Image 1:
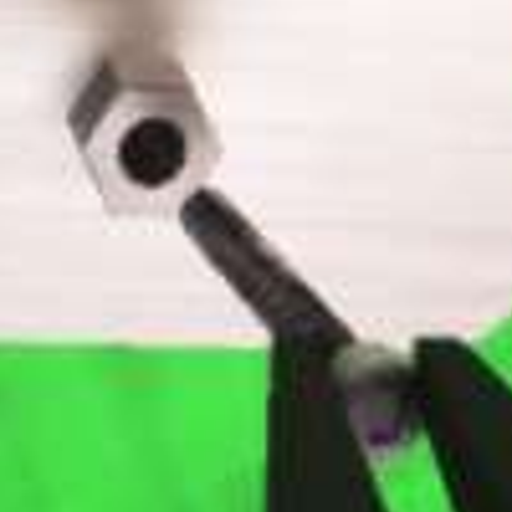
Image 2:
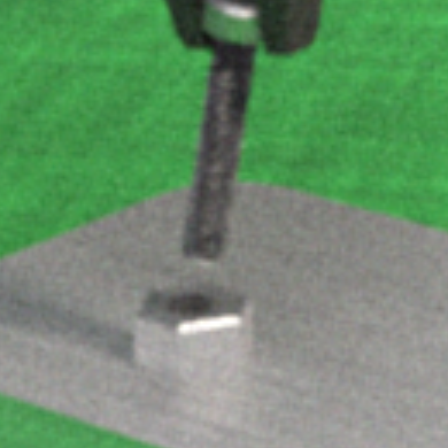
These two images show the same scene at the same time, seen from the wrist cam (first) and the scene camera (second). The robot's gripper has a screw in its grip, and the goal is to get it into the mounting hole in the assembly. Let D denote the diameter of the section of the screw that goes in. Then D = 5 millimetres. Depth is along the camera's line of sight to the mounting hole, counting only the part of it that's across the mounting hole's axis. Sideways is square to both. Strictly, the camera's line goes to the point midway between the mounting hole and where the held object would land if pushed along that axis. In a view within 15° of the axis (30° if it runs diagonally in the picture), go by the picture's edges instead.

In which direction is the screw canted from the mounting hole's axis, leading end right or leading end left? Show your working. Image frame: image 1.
Leading end at [203, 212]
30 mm back along its center line: [386, 418]
If it were straight, that would be at [307, 431]
The difference has a component of 76.9 px right
At about 13.73 px/mm, that's 76.9 / 13.73 = 5.6 mm
Its back end leans asin(5.6 / 30) = 11° that way, so its leading end points left
Answer: left
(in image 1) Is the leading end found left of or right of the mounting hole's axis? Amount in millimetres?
right, 1.9 mm
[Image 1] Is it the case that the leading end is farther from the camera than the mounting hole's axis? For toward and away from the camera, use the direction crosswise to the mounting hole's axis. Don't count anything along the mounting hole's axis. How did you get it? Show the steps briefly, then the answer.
Image 1: leading end at [203, 212], mounting hole at [152, 152]
Image 2: leading end at [202, 255], mounting hole at [192, 304]
Let g be the gap along the axis, d the offset away from image 1's camera, and s the offset to the right in image 1
s ≈ 1.9 mm
In image 1 it looks 6.0 mm out along the axis: 0.49 g + 0.87 d - 0.01 s = 6.0
In image 2 it looks 5.1 mm out along the axis: 0.93 g - 0.35 d - 0.08 s = 5.1
Solving: g = 6.8 mm, d = 3.1 mm
Answer: yes
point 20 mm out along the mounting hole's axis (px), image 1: [208, 276]
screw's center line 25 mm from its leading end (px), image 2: [235, 41]
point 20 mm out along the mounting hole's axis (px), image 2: [188, 128]
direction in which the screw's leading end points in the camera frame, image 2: [-0.12, 0.78, 0.62]
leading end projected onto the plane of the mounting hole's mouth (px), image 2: [203, 315]
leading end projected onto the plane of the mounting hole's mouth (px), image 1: [184, 172]
